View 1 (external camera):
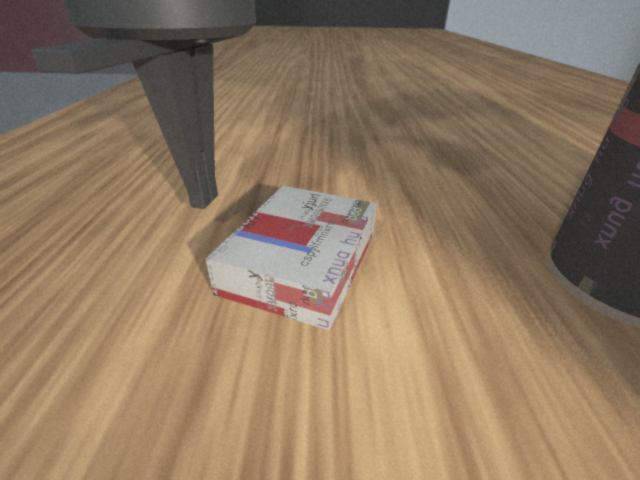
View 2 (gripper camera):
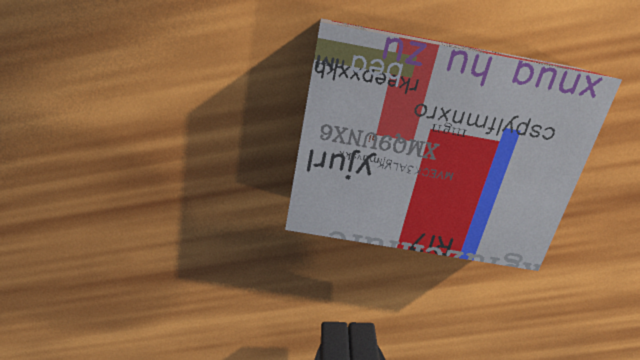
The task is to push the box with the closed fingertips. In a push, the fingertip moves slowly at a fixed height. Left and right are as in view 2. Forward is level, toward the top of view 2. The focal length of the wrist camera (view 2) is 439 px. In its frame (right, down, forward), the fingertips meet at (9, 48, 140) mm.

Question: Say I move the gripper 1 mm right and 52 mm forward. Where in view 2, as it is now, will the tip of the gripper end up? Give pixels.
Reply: (355, 182)

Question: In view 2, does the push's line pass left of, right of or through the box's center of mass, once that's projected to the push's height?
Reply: Left of it

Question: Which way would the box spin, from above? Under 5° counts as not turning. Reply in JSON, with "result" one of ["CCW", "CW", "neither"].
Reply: {"result": "CW"}
